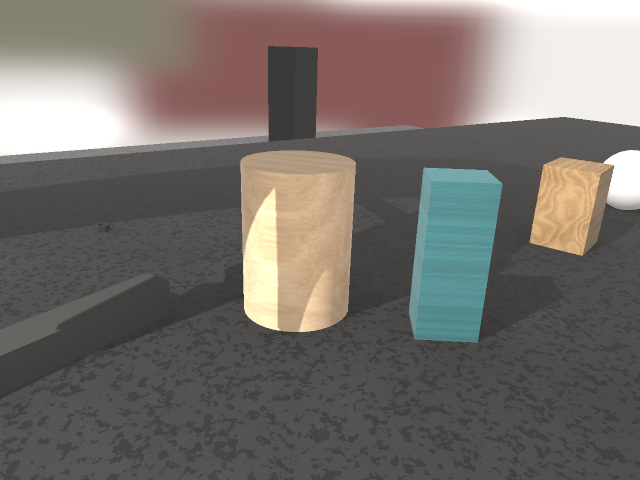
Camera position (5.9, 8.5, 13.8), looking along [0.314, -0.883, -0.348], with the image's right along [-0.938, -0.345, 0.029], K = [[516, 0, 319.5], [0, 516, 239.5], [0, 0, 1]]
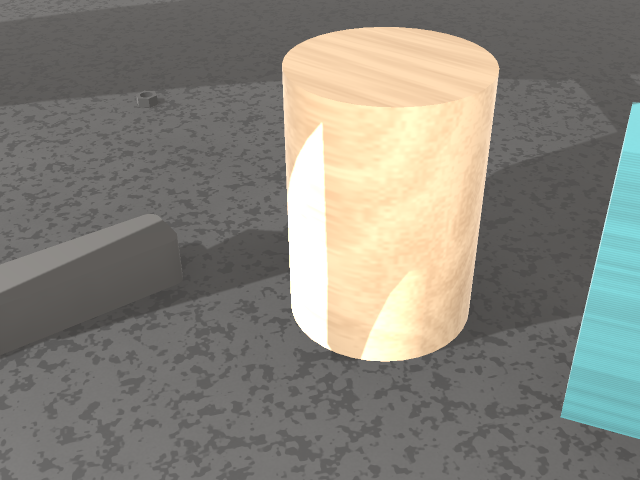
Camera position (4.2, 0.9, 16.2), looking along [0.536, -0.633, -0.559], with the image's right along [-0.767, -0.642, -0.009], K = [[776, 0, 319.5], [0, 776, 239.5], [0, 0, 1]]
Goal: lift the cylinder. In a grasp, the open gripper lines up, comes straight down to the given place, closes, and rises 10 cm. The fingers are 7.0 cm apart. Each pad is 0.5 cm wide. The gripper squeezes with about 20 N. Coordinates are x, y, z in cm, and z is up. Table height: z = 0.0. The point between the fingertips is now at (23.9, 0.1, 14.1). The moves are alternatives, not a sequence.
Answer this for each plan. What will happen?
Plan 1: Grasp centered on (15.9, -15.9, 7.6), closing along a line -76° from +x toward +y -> It's held firmly, and lifts cleanly.
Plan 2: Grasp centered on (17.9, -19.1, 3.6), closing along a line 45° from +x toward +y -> The fingers miss it, and close on air.
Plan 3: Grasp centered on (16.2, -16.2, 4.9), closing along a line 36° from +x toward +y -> It's held firmly, and lifts cleanly.
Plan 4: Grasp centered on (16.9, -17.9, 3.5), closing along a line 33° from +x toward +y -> It slips out as the fingers close.
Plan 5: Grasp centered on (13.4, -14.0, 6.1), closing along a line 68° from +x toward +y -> A finger catches its edge, and pushes it aside.
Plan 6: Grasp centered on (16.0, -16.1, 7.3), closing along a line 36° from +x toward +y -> It's held firmly, and lifts cleanly.
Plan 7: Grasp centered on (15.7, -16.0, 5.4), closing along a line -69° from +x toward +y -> It's held firmly, and lifts cleanly.
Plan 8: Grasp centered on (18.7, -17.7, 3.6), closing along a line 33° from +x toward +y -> A finger catches its edge, and pushes it aside.
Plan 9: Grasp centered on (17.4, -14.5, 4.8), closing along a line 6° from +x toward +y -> A finger hits the cylinder on the way in.
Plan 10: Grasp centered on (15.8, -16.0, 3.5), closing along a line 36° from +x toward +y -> It's held firmly, and lifts cleanly.
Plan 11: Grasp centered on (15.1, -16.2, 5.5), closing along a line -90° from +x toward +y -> It's held firmly, and lifts cleanly.
